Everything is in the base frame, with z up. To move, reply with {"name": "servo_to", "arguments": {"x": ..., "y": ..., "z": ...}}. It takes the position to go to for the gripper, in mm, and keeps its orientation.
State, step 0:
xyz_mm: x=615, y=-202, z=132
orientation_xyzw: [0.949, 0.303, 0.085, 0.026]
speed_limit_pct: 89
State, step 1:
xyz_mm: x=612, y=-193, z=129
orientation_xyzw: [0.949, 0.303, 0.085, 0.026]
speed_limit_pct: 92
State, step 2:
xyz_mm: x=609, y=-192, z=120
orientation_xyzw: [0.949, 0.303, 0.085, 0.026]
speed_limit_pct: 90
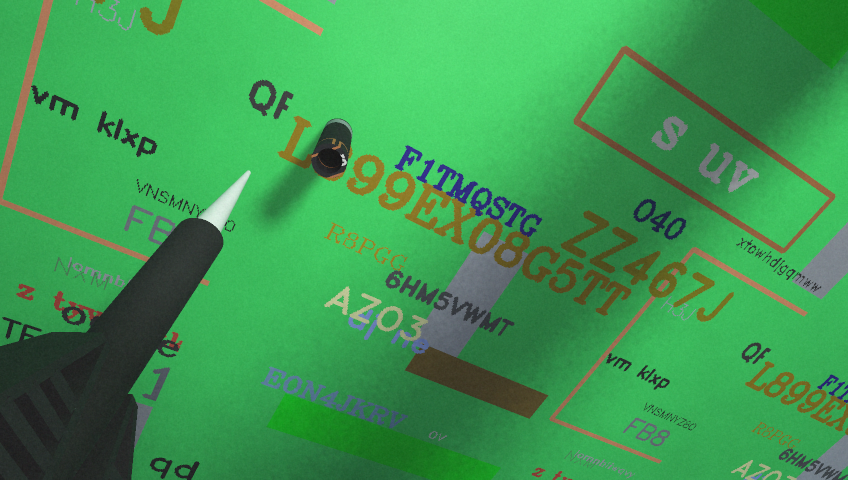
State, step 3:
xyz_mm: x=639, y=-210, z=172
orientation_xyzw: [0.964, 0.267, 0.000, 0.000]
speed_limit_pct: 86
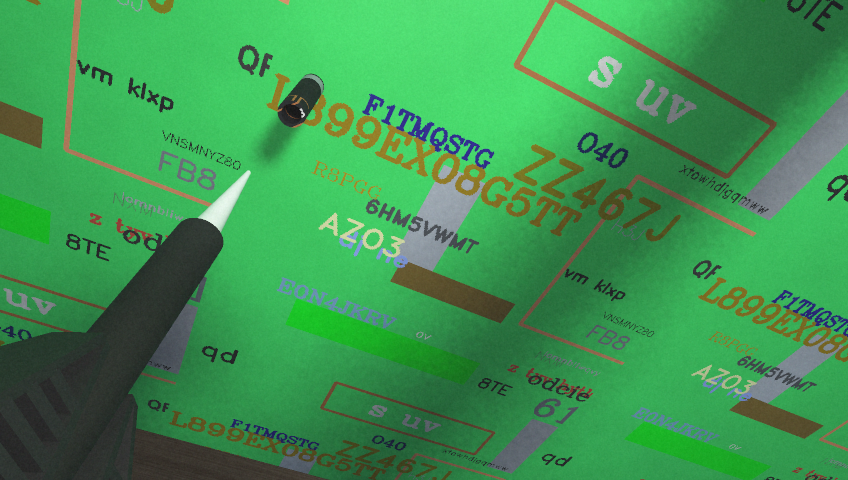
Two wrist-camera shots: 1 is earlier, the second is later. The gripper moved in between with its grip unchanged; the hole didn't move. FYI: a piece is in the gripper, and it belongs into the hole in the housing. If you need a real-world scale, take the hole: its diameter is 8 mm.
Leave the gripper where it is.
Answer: {"name": "servo_to", "arguments": {"x": 639, "y": -210, "z": 172}}
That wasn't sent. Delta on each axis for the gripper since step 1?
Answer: x=27, y=-17, z=43
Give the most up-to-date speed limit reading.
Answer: 86%
